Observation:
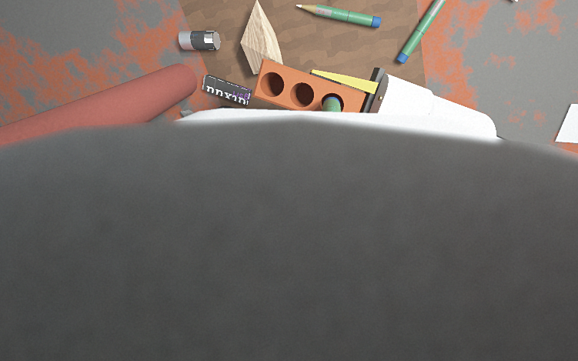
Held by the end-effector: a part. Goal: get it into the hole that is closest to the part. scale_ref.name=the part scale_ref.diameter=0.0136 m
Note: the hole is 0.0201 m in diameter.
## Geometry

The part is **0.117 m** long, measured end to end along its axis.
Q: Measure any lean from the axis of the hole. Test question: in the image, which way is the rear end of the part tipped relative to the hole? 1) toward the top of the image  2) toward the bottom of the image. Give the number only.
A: 2
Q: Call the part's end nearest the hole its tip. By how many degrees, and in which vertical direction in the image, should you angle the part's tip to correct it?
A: 5.5° down
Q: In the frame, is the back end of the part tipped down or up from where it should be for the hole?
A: down
